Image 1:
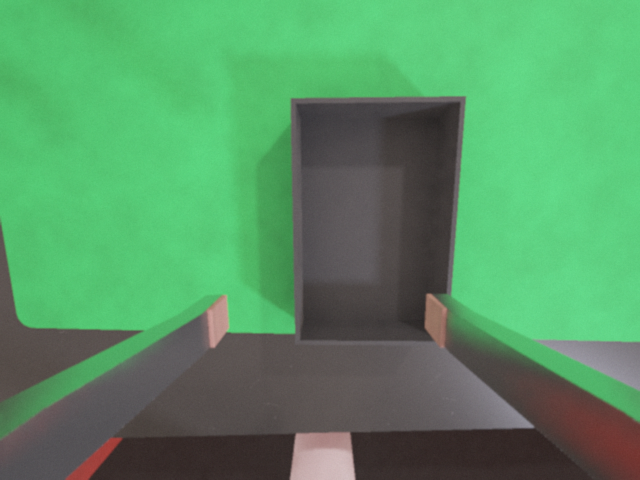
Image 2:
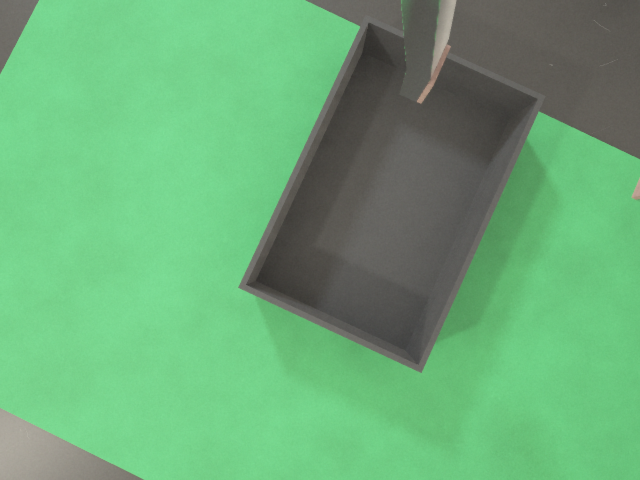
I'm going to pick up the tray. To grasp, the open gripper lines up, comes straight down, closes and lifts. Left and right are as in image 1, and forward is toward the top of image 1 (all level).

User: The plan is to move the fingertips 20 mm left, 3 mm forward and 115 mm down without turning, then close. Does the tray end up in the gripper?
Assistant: Yes.

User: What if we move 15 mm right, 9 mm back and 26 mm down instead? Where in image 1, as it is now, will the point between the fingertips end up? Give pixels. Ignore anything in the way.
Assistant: [349, 307]

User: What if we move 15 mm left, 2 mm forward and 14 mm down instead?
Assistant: [300, 298]

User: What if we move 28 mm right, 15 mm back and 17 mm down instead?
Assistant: [370, 323]

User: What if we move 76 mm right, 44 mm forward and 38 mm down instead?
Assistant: [442, 223]
